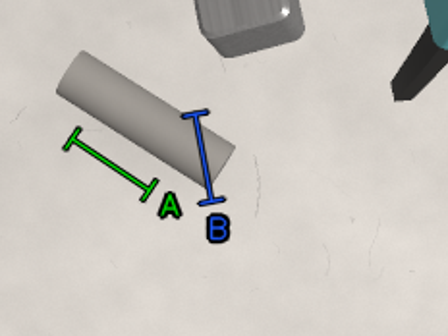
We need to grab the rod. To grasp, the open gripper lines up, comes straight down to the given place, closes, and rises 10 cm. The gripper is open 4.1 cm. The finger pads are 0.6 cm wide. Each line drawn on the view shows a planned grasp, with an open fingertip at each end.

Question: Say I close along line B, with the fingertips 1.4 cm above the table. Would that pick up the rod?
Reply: No
